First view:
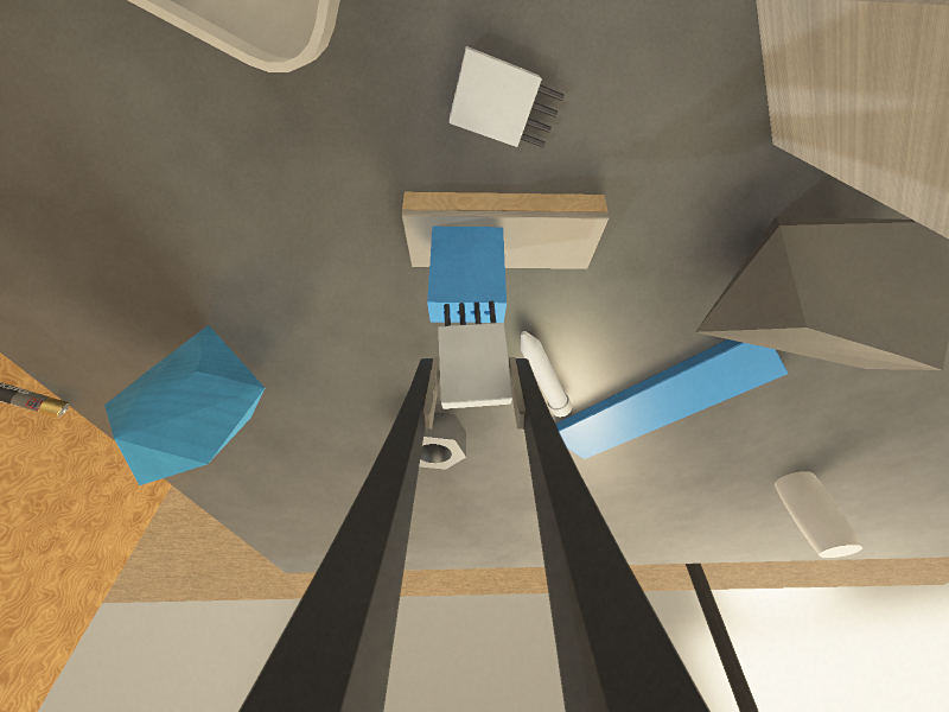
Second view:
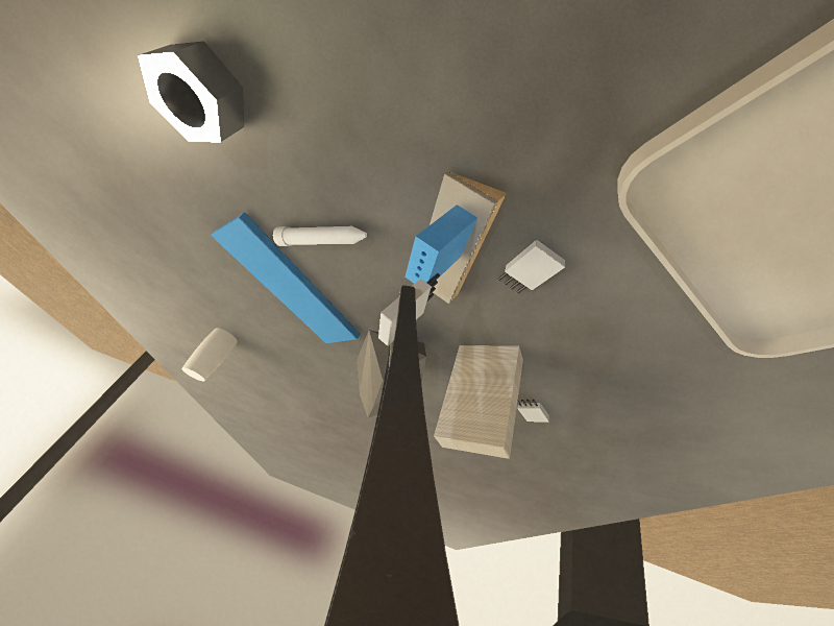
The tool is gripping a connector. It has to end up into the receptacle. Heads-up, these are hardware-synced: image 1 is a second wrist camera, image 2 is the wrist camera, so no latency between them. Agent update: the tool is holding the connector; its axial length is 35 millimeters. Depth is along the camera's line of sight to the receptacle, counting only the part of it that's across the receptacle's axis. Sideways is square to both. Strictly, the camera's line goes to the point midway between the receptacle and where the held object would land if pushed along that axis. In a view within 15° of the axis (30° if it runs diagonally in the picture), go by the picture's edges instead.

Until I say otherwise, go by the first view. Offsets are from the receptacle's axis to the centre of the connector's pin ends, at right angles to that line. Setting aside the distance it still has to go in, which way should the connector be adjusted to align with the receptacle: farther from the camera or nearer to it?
Farther
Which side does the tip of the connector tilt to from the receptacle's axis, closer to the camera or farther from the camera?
closer
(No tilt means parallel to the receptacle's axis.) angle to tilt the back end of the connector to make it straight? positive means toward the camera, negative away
+3.1°
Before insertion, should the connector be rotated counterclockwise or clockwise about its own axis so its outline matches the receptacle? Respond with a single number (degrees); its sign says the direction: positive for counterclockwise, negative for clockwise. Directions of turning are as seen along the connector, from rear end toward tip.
-1.0
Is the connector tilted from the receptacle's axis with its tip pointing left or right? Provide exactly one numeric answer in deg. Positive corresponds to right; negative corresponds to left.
-4.2
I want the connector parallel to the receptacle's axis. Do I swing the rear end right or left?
left
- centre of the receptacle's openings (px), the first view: (467, 312)
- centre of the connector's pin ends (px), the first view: (469, 303)
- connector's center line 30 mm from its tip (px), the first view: (475, 386)
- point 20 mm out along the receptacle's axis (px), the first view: (466, 360)
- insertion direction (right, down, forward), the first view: [0.00, -0.89, 0.45]
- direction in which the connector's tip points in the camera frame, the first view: [-0.07, -0.91, 0.40]
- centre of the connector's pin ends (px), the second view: (435, 284)
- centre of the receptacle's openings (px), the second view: (420, 265)
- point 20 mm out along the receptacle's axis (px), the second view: (395, 287)
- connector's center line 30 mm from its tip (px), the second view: (392, 322)
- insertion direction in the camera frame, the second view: [0.58, -0.58, 0.57]
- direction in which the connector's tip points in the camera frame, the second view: [0.64, -0.59, 0.50]
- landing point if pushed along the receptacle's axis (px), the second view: (440, 280)
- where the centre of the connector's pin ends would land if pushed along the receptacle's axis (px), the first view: (469, 293)
